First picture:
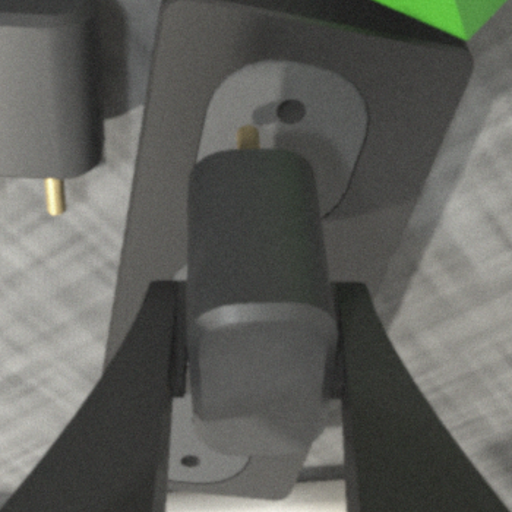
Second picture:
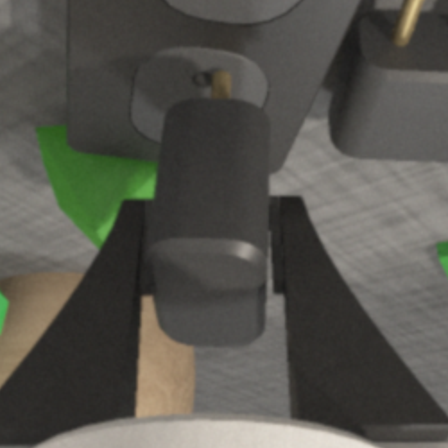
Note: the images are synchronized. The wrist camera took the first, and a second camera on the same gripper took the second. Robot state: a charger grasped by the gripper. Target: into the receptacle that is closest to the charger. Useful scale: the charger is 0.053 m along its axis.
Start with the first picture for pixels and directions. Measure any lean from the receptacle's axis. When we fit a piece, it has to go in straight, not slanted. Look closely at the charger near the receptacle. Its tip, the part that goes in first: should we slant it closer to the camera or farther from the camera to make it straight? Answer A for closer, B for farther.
B
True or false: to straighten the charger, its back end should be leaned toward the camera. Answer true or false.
true
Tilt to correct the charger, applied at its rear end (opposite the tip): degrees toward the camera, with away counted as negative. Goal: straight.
6°
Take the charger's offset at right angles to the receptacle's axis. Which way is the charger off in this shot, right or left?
It's off to the left.
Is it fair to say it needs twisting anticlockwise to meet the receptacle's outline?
No
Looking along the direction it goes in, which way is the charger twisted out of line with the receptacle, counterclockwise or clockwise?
It's twisted 12° counterclockwise out of line.
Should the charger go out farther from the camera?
No
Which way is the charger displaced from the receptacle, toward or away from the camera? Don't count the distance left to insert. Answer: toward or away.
away
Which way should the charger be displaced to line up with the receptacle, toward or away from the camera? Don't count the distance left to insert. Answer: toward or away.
toward
